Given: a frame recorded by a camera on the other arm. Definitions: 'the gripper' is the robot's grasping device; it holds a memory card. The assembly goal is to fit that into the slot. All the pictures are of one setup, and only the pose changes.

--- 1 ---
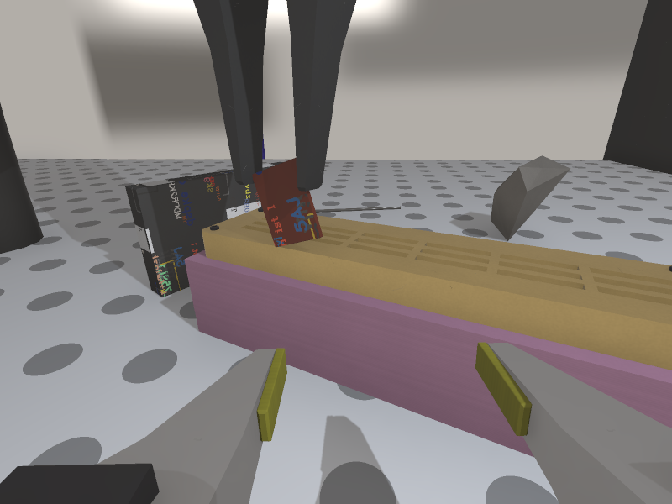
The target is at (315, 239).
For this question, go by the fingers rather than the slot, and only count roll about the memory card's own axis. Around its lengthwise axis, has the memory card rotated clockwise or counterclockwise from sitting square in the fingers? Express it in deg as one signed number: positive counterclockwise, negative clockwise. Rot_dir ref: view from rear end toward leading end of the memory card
-2.4
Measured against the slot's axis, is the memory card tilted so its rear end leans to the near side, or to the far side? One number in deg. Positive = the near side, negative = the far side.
-13.8
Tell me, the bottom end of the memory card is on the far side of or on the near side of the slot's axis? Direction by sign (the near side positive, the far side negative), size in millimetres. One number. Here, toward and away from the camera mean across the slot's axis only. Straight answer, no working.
13.5
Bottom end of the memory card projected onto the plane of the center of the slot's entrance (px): (299, 251)
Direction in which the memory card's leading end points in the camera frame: [0.28, 0.94, 0.17]

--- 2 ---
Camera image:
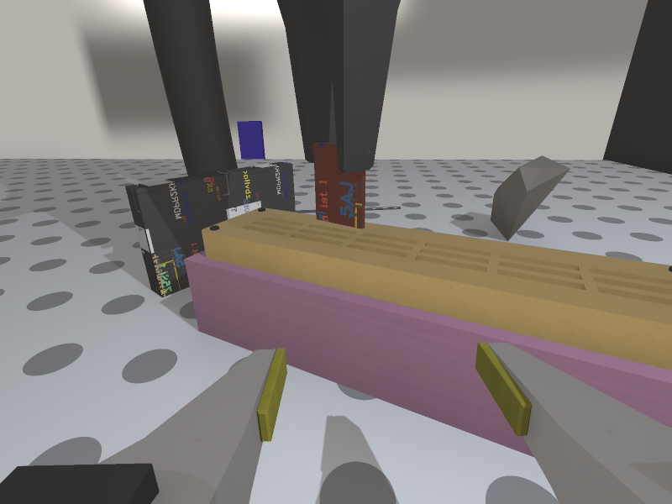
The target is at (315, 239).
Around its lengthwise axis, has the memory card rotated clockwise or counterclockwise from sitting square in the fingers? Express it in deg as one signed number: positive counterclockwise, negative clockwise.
20.6
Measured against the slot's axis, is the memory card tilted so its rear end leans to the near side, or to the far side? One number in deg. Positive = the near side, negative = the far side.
-1.1
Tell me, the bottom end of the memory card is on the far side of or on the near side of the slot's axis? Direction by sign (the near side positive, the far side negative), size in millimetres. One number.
10.0
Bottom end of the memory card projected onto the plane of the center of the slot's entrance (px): (339, 246)
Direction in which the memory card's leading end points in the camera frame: [0.01, 0.93, 0.37]
